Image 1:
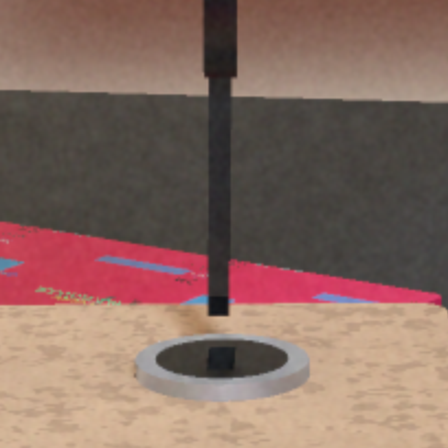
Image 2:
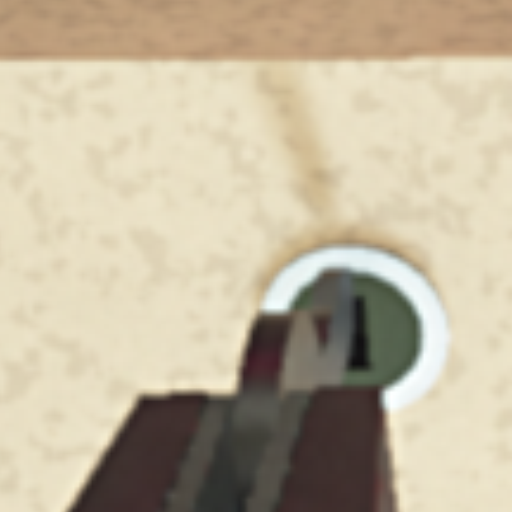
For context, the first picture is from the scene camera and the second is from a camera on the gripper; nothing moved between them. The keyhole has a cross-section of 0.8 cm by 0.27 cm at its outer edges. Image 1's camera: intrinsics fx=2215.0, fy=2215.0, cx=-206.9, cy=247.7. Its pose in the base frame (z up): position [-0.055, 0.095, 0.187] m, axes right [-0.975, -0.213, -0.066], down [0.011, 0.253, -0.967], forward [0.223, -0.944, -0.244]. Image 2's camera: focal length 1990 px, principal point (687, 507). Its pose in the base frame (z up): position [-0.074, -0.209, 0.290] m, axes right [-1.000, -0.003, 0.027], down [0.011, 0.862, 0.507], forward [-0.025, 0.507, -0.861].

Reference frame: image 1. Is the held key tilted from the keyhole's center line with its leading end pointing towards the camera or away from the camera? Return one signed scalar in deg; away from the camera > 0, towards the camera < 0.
0

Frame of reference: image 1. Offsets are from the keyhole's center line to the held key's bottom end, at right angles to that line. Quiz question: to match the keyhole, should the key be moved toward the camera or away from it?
Toward it

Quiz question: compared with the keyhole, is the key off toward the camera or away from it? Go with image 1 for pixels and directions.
Away from it

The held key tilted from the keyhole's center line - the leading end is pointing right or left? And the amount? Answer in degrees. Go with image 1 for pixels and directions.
Left, 1°

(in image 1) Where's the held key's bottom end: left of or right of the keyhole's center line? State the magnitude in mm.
0 mm

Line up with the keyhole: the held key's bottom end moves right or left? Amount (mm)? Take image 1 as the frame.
0 mm

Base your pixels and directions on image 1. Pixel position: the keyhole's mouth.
(221, 358)

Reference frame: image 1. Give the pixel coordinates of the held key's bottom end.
(218, 313)

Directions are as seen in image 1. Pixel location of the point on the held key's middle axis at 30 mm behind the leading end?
(220, 33)

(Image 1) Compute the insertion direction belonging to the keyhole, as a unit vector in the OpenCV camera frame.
[0.07, 0.97, 0.24]

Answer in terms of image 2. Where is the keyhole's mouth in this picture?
(354, 333)

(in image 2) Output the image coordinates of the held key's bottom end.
(339, 278)

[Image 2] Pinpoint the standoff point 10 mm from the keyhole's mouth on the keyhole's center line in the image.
(341, 380)

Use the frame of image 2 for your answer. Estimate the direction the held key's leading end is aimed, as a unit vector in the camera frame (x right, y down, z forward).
[-0.05, -0.51, 0.86]

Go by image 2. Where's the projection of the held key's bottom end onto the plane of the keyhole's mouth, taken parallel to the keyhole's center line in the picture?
(343, 266)

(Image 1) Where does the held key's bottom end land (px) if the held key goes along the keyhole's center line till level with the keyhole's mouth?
(219, 338)

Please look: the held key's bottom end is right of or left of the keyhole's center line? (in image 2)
Left

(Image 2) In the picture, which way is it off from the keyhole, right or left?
left
